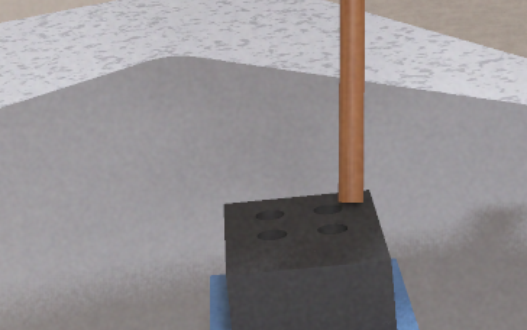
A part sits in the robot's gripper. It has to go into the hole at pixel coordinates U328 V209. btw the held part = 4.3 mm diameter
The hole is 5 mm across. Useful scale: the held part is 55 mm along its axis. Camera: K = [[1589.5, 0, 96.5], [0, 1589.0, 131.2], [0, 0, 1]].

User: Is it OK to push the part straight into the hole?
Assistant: Not yet. Tilt the part's back end 5 degrees left and 16 degrees towards the camera, pivoting on its tip. Shift the part 3.9 mm left and 0.9 mm towards the camera. Then guide it straight in.
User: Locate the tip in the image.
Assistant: (350, 201)
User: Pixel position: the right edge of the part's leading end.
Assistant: (363, 202)
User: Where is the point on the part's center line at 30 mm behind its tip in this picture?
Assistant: (352, 24)
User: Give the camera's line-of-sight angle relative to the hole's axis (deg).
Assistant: 71 degrees
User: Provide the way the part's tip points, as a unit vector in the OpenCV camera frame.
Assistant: [0.00, 1.00, 0.02]
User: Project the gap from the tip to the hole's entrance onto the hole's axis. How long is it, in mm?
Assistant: 0.8 mm
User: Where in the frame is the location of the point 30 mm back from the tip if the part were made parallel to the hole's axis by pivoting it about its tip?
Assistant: (336, 29)
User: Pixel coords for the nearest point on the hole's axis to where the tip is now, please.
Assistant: (327, 205)
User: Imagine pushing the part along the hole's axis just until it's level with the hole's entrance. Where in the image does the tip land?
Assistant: (351, 206)
